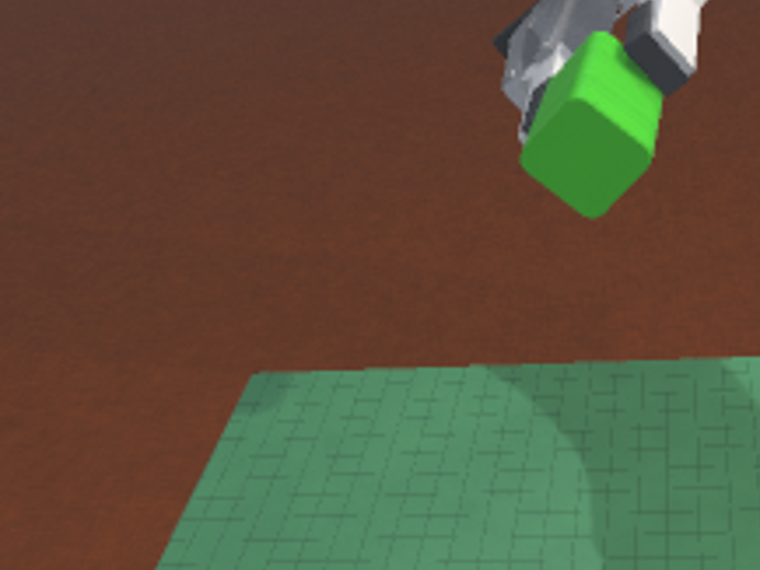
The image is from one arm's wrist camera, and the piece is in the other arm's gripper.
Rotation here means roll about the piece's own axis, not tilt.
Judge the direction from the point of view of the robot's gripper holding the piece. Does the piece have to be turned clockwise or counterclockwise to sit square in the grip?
Counterclockwise
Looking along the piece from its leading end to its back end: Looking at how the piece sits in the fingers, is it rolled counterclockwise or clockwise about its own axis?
Counterclockwise
